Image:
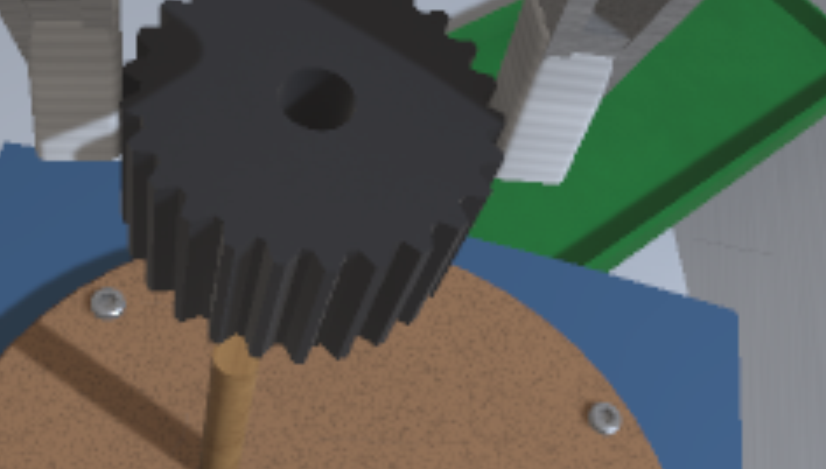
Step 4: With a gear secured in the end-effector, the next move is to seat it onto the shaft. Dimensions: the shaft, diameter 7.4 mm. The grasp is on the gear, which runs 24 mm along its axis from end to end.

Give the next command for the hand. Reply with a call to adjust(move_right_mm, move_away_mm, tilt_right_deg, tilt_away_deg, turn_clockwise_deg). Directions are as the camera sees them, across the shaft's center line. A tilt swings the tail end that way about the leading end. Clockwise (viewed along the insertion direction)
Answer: adjust(-3.7, 2.6, -2, 9, 0)
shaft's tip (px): [236, 355]
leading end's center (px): [289, 210]
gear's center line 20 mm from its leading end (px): [312, 117]
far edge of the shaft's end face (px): [239, 335]
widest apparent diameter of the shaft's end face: 48 px
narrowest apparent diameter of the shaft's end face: 40 px
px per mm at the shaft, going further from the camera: 5.5
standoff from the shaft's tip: 39.6 mm
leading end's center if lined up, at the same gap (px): [262, 188]
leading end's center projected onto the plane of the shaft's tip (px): [257, 374]
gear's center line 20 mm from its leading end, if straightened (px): [310, 96]
